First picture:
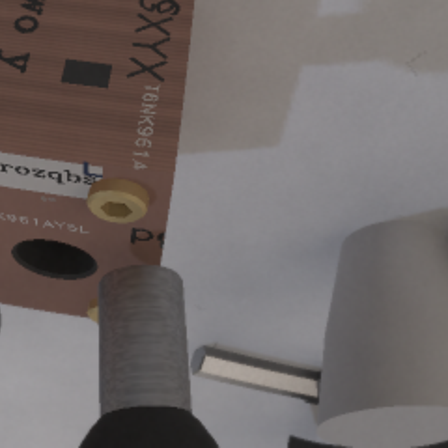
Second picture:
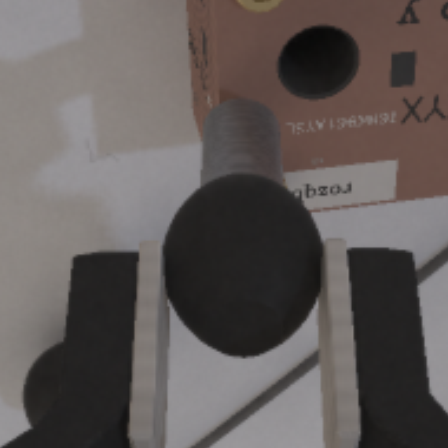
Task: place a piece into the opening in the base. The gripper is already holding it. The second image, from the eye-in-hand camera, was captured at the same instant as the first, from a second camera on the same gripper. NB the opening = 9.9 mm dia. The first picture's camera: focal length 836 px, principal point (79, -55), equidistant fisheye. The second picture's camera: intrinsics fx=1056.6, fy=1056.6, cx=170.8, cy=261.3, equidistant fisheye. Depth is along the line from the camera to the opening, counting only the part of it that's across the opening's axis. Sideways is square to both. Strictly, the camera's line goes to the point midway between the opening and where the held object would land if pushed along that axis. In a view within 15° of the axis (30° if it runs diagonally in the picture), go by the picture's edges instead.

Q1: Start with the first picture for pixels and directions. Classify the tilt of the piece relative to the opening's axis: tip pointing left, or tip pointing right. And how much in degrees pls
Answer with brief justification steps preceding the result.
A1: Tip at (140, 281)
10 mm back along its center line: (143, 362)
If it were straight, that would be at (127, 361)
The difference has a component of 15.7 px right
At about 9.18 px/mm, that's 15.7 / 9.18 = 1.7 mm
Its back end leans asin(1.7 / 10) = 10° that way, so its tip points left
=> Left, 10°

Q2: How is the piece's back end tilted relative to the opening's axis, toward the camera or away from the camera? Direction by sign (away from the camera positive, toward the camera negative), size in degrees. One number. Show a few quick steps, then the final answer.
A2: If it were straight, the piece would be seen about 65° from end-on
It's seen about 65° from end-on
Its back end leans 65 - 65 = 0°
=> 0

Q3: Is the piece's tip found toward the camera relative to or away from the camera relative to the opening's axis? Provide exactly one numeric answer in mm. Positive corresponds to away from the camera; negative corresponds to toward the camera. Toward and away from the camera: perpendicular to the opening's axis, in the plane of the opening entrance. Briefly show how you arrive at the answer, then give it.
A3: The first picture: tip at (140, 281), opening at (54, 260)
The second picture: tip at (241, 129), opening at (318, 63)
Let g be the gap along the axis, d the offset away from the first picture's camera, and s the offset to the right in the first picture
s ≈ 10.5 mm
In the first picture it looks 0.5 mm out along the axis: 0.9 g + 0.43 d - 0.02 s = 0.5
In the second picture it looks 3.0 mm out along the axis: 0.53 g - 0.75 d - 0.4 s = 3.0
Solving: g = 4.0 mm, d = -6.8 mm
=> -6.8

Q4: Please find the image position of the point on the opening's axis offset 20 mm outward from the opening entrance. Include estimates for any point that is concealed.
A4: (21, 409)

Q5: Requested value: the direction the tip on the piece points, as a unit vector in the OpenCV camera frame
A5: [0.00, -0.67, 0.74]

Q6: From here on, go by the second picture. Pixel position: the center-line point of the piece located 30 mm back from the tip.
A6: (243, 287)

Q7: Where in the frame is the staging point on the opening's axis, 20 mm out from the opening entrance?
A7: (361, 148)

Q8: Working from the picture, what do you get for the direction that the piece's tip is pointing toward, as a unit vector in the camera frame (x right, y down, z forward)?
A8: [0.04, -0.64, 0.77]

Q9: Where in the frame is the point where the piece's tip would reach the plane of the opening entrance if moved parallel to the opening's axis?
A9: (235, 112)

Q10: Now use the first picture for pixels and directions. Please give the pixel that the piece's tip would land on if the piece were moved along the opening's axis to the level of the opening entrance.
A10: (145, 251)
